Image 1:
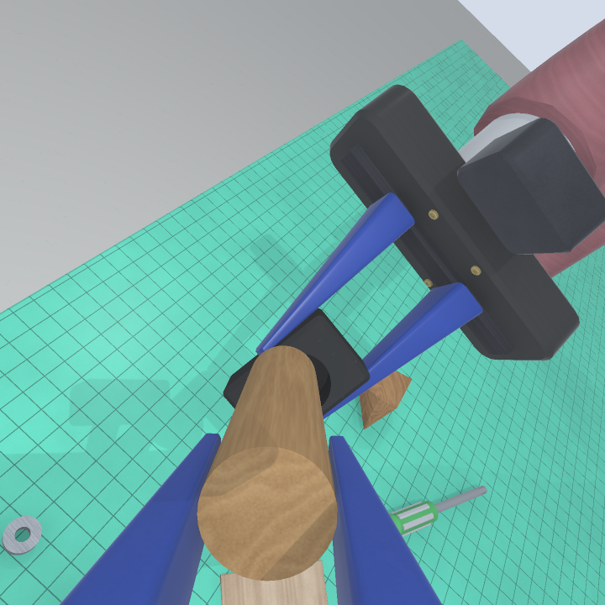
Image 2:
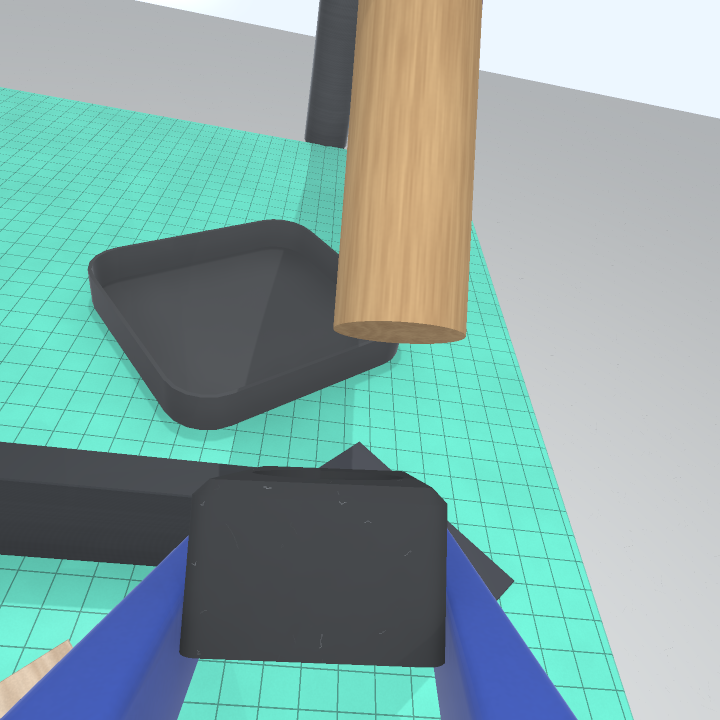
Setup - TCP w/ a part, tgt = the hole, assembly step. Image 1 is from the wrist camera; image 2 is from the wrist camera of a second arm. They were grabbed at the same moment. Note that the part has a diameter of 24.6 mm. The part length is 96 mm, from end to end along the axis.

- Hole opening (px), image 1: (298, 384)
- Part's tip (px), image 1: (283, 378)
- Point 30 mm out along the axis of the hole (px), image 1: (298, 409)
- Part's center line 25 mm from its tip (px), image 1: (280, 397)
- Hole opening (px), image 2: (328, 474)
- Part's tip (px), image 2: (399, 333)
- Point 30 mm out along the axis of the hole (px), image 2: (336, 315)
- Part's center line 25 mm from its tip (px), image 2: (407, 205)
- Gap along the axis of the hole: 26.4 mm
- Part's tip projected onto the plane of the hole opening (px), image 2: (394, 477)
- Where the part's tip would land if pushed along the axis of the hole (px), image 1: (285, 360)
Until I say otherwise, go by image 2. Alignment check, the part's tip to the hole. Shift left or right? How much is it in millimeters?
12.0 mm left
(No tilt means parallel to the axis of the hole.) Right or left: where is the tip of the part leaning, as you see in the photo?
left
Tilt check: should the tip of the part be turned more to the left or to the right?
right
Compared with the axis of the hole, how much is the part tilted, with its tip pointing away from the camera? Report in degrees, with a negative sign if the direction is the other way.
1.9
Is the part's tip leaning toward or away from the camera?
It's leaning away from the camera.
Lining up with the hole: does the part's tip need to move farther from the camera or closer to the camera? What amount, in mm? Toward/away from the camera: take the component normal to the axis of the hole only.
2.1 mm farther
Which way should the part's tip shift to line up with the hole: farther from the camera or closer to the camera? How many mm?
2.1 mm farther
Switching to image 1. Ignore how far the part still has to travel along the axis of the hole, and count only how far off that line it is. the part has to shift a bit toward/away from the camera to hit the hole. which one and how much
away, 10.4 mm
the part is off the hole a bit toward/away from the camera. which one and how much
toward, 10.4 mm
